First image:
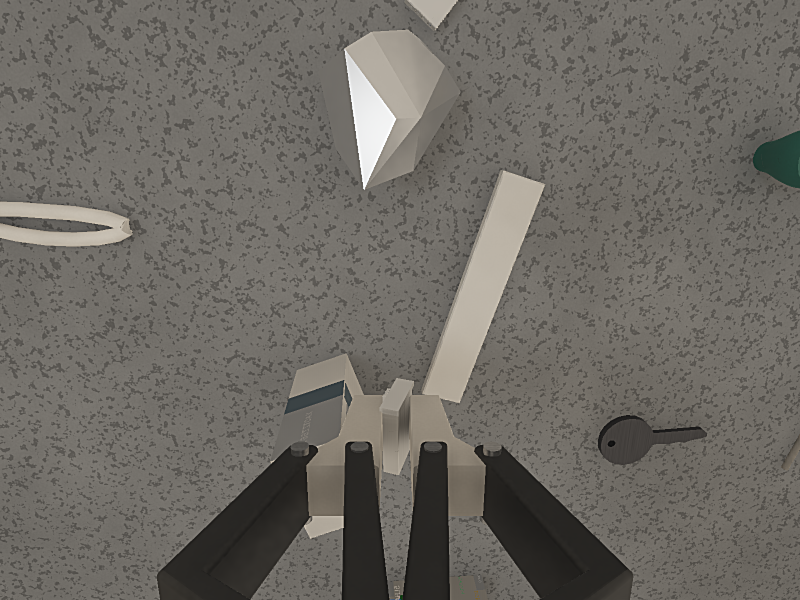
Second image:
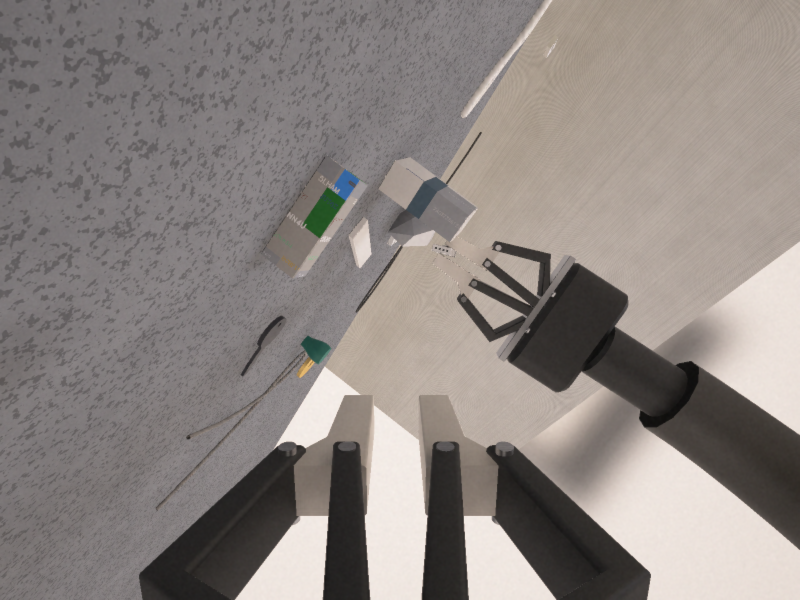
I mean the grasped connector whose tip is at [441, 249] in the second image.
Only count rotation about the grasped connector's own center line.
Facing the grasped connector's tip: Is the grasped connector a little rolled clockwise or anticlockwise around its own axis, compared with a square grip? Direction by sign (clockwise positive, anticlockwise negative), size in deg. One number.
-18.2
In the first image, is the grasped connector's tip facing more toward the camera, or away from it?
Away
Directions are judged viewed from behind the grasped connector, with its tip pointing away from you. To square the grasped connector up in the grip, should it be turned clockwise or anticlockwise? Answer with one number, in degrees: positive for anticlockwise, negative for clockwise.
18.2
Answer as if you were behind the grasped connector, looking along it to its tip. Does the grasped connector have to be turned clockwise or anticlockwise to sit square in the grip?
Anticlockwise
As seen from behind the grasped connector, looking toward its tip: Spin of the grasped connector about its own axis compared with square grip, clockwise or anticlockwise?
Clockwise
